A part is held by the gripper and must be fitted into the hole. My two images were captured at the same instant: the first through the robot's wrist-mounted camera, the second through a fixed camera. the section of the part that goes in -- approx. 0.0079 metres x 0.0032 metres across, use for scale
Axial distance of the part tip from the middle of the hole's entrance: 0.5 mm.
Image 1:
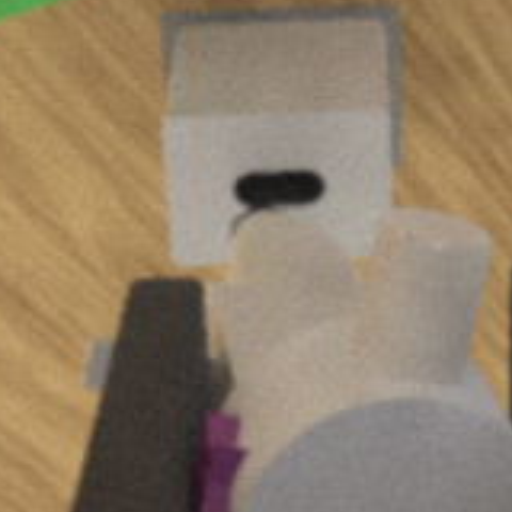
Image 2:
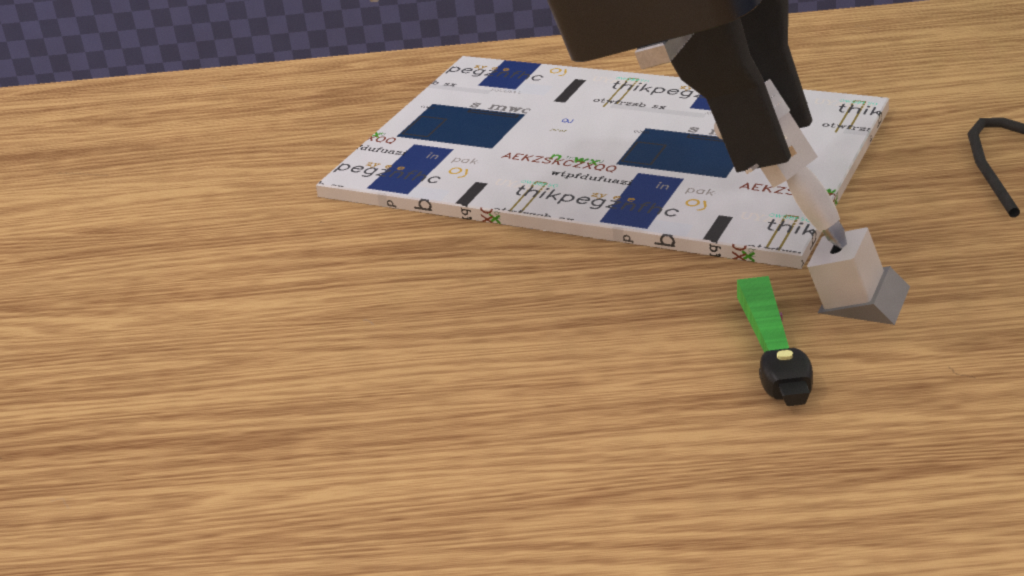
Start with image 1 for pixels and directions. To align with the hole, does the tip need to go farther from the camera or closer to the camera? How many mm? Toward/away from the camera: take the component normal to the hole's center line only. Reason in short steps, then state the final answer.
Image 1: tip at (265, 215), hole at (279, 188)
Image 2: tip at (843, 246), hole at (837, 247)
Let g be the gap along the axis, d the offset away from image 1's camera, and s the offset to the right in image 1
s ≈ -1.1 mm
In image 1 it looks 2.4 mm out along the axis: 0.58 g + 0.81 d = 2.4
In image 2 it looks -0.5 mm out along the axis: 0.91 g - 0.19 d + 0.36 s = -0.5
Solving: g = 0.4 mm, d = 2.6 mm
Answer: 2.6 mm closer
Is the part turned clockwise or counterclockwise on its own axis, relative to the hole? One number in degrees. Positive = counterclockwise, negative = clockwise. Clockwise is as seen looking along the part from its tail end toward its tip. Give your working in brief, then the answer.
Across its tip, its midline runs from (248, 213) to (282, 218)
Matched to the hole, that would run from (248, 218) to (283, 213)
So it's rolled about 16° clockwise
Answer: -16
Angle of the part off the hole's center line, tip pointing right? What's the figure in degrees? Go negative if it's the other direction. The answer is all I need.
-9
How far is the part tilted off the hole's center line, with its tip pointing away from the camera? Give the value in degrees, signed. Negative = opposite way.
18
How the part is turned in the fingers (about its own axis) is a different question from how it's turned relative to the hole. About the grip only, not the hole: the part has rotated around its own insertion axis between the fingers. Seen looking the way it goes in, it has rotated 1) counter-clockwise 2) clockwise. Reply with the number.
2
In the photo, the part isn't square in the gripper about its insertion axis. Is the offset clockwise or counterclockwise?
Clockwise
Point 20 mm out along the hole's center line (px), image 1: (273, 337)
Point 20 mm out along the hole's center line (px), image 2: (817, 193)
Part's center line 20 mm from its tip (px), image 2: (810, 194)
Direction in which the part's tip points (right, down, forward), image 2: [0.55, 0.83, 0.04]
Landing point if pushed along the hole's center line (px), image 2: (844, 247)
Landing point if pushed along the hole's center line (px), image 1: (265, 212)
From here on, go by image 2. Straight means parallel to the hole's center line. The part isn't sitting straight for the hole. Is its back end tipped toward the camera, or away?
Away
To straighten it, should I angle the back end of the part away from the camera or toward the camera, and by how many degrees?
Toward the camera, 16 degrees
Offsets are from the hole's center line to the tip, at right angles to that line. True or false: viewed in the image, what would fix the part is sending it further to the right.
False
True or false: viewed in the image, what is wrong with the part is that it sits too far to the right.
True
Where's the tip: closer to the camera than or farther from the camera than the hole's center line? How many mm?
2.3 mm closer
